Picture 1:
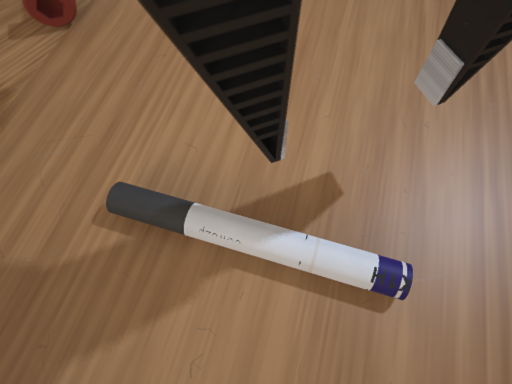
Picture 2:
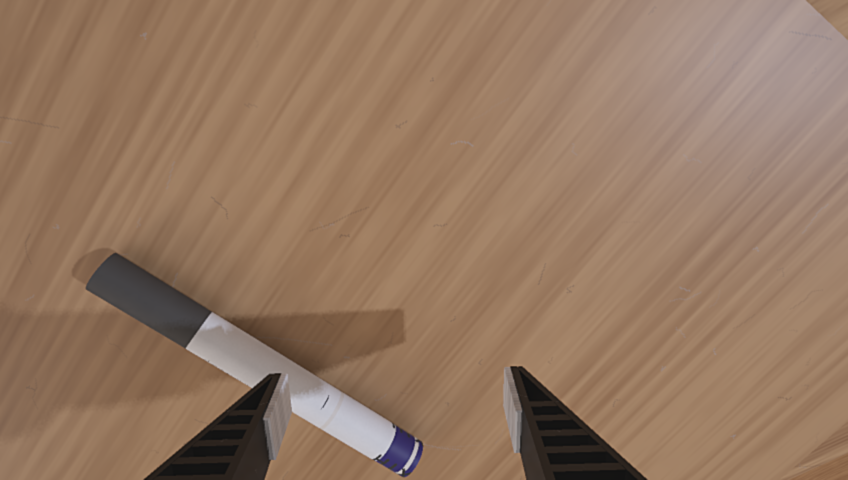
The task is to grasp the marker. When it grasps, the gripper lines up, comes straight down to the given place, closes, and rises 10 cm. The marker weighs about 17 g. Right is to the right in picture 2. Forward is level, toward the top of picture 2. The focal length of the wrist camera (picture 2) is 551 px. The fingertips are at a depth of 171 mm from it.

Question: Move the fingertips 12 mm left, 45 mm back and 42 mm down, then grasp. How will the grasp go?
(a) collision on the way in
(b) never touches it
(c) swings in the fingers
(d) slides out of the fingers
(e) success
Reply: e

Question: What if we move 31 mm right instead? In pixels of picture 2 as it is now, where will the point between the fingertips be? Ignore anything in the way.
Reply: (497, 388)

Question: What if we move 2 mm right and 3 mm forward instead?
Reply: (401, 380)
